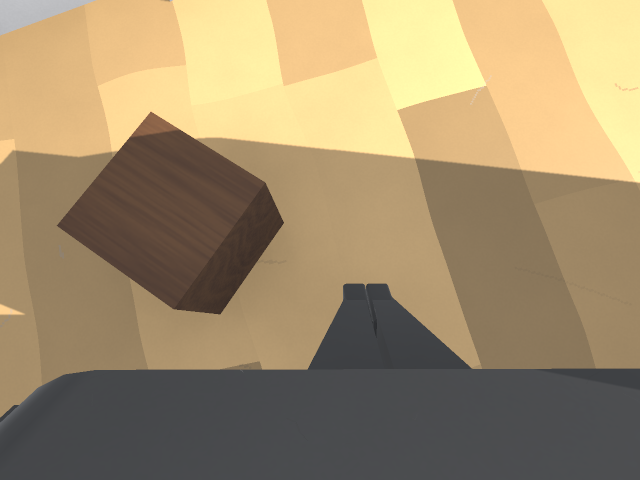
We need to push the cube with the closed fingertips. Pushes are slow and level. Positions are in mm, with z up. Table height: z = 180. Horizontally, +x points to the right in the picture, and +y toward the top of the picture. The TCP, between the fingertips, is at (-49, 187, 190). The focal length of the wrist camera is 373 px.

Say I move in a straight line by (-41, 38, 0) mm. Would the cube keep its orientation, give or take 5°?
No.

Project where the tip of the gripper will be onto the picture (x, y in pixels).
(236, 190)
